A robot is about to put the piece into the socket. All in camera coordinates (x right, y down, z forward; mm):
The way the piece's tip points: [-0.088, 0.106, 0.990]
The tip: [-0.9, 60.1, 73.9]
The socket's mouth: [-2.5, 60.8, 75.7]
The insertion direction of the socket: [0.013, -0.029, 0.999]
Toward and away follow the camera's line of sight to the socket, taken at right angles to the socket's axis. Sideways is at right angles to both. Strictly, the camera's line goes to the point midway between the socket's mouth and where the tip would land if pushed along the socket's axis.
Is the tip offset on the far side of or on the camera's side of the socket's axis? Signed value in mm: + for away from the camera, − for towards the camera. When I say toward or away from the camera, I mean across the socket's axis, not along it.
-1
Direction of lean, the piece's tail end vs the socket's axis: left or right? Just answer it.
Right
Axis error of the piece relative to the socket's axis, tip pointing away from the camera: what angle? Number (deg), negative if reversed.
8.0
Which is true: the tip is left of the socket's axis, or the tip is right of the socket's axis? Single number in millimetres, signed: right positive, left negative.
2
